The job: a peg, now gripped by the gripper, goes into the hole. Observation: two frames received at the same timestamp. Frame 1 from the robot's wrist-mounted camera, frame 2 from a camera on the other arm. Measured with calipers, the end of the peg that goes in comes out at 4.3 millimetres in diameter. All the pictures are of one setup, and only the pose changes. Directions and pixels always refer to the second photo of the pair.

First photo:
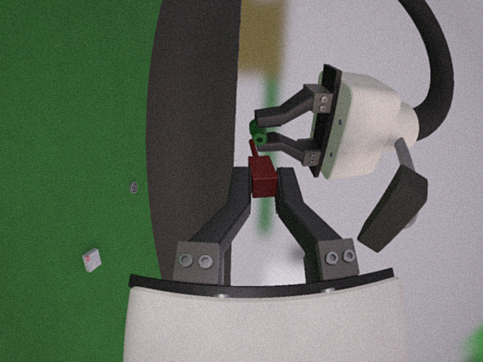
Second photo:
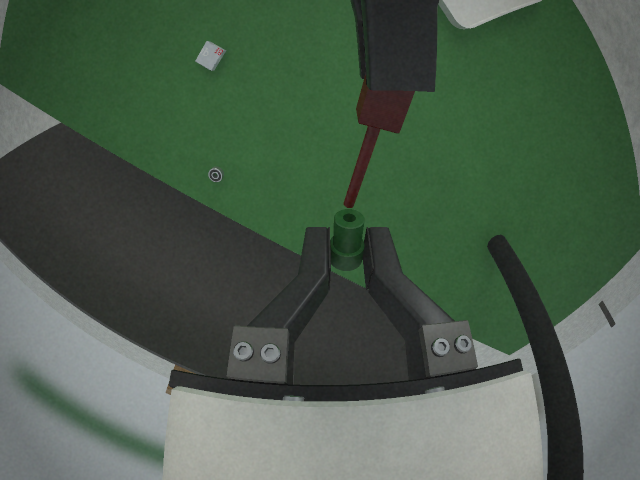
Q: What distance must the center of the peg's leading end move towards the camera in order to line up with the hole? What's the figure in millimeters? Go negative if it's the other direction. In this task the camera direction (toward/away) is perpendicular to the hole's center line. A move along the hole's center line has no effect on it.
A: 6.8

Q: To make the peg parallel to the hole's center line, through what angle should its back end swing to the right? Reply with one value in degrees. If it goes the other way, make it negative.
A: -11.2

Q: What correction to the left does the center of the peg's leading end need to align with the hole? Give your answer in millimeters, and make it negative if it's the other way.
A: -0.8
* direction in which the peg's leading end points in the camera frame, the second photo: [-0.18, 0.65, 0.74]
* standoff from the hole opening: 1.1 mm

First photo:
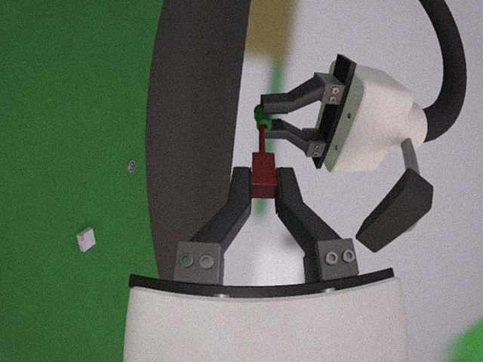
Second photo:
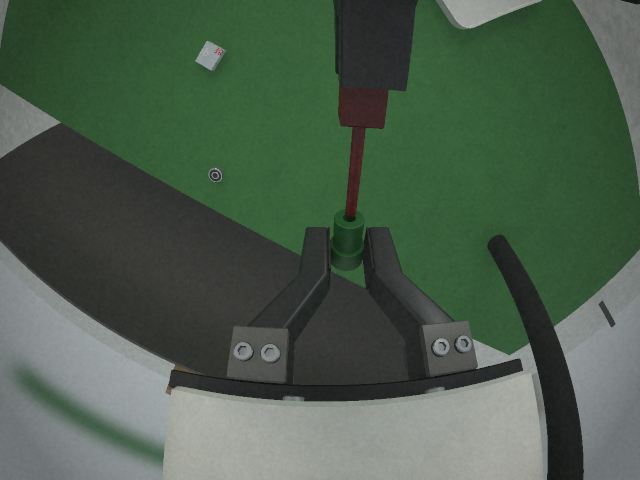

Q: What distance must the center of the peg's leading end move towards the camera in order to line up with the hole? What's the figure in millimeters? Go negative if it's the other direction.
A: 2.2

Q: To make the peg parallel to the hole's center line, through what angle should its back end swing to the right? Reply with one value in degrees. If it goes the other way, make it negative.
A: -1.0

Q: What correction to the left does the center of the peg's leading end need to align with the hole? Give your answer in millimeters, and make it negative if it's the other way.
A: 0.3
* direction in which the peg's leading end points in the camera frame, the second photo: [-0.02, 0.73, 0.68]
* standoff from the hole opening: 0.2 mm
